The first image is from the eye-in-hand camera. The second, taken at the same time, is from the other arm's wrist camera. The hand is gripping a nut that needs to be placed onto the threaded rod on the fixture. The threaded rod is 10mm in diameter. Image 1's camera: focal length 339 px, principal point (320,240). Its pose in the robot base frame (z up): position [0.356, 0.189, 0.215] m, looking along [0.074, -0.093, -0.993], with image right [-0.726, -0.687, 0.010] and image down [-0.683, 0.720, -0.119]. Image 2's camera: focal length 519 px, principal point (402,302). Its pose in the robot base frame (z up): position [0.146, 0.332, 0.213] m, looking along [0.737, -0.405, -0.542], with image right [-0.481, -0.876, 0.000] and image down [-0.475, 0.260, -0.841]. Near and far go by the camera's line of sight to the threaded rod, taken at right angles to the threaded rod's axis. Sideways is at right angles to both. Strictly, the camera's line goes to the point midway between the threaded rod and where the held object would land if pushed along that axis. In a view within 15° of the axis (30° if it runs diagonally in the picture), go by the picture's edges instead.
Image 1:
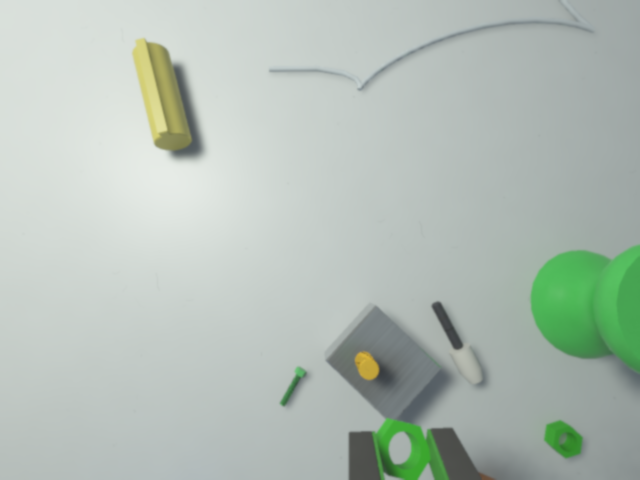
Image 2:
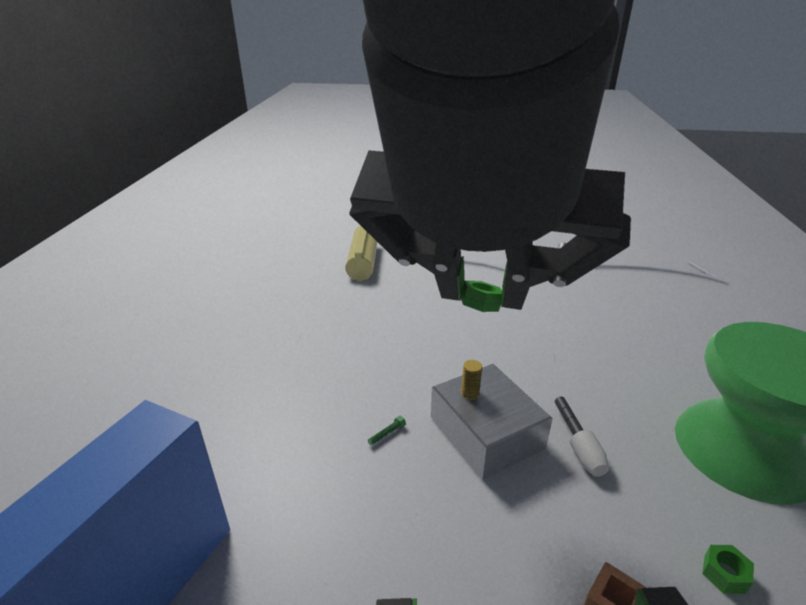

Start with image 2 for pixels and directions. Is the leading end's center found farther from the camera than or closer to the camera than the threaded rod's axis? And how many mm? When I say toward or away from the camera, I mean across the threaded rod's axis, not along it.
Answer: Closer, 14 mm
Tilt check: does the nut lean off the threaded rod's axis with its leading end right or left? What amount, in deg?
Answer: Left, 9°
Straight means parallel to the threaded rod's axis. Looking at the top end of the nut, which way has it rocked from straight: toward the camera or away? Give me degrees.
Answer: Away from the camera, 15°
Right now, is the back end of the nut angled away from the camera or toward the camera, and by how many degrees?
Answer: Away from the camera, 15 degrees
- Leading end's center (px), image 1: (396,446)
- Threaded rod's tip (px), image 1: (369,369)
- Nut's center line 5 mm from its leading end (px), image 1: (401,448)
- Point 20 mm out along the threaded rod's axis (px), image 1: (376,382)
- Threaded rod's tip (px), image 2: (472,365)
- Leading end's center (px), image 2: (479,305)
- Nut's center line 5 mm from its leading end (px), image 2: (482,294)
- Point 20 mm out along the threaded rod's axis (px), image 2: (476,333)
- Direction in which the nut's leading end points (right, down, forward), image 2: [-0.20, 0.93, 0.32]
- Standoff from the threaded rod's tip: 46 mm
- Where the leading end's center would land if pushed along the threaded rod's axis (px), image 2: (471,384)
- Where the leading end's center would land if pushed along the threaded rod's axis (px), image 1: (374,400)
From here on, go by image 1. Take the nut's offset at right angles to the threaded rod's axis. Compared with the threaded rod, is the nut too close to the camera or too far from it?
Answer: Too far
